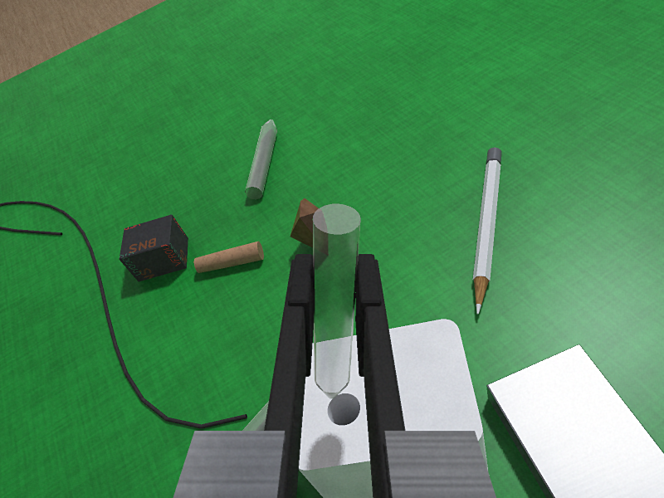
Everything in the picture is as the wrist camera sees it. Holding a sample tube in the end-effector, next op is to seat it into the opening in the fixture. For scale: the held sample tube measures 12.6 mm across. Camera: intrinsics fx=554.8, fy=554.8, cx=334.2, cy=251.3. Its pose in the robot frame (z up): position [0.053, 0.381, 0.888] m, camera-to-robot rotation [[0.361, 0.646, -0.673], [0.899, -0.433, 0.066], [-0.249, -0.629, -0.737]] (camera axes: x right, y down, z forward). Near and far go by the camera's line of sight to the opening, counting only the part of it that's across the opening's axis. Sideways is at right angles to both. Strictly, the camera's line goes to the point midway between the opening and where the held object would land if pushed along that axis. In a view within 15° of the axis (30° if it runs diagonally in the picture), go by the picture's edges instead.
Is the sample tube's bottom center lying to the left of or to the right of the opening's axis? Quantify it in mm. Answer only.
1.4 mm left
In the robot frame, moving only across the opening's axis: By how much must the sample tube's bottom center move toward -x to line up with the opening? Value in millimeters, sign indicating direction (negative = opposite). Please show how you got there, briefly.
Move to the right ≈ 1.4 mm, along [-0.09, 1.00, 0.00]
Move away from the viewer ≈ 1.2 mm, along [-1.00, -0.09, 0.00]
x: 1.4 × -0.09 + 1.2 × -1.0 = -1.3 mm
So: 1.3
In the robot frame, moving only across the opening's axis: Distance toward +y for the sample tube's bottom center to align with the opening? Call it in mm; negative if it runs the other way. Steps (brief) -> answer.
Move to the right ≈ 1.4 mm, along [-0.09, 1.00, 0.00]
Move away from the viewer ≈ 1.2 mm, along [-1.00, -0.09, 0.00]
y: 1.4 × 1.0 + 1.2 × -0.09 = 1.3 mm
So: 1.3
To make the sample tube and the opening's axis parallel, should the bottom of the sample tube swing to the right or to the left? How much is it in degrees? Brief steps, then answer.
Bottom at (331, 395)
50 mm back along its center line: (334, 302)
If it were straight, that would be at (288, 321)
The difference has a component of 48.6 px to the right
At about 3.36 px/mm, that's 48.6 / 3.36 = 14.5 mm
Its top leans asin(14.5 / 50) = 17° that way, so its bottom points to the left
So: 17° right
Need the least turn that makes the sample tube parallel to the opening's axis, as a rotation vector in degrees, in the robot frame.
[17, 0, 0]
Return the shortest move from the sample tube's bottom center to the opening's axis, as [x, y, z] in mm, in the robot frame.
[-1.4, 1.2, 0.0]
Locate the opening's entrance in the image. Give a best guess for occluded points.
(343, 409)
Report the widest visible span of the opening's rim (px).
34
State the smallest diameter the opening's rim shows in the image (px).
31
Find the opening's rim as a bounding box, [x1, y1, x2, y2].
[327, 393, 360, 425]
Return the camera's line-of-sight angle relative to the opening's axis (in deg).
28
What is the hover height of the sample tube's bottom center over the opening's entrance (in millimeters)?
16.1
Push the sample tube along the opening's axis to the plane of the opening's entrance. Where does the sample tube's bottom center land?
(342, 413)
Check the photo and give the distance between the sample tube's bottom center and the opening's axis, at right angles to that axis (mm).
1.8
